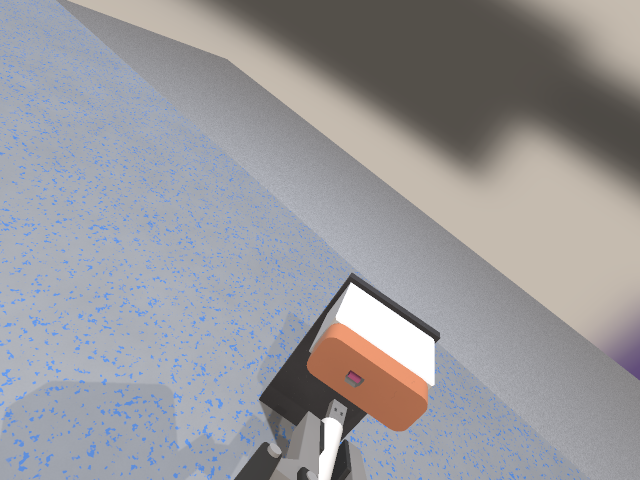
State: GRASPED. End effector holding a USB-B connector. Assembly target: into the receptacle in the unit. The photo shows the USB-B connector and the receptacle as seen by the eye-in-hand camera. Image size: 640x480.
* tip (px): (336, 406)
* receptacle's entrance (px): (353, 379)
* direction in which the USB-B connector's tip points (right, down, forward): [0.25, -0.37, 0.89]
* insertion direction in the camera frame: [0.26, -0.33, 0.91]
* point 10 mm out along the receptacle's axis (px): (349, 393)
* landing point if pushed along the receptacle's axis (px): (341, 393)
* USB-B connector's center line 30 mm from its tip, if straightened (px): (321, 456)
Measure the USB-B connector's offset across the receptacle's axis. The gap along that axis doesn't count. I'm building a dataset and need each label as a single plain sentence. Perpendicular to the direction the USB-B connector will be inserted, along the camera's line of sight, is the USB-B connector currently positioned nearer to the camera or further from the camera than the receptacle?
It is positioned further from the camera.
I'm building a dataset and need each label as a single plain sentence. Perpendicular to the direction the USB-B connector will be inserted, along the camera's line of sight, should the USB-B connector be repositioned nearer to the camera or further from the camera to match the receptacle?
It should be repositioned nearer to the camera.
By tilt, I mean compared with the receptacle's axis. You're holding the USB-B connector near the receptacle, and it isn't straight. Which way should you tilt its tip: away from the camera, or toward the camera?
away
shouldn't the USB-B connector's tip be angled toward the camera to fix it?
no
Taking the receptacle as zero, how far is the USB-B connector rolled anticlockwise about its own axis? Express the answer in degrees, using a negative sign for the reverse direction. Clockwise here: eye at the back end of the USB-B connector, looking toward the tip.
-3
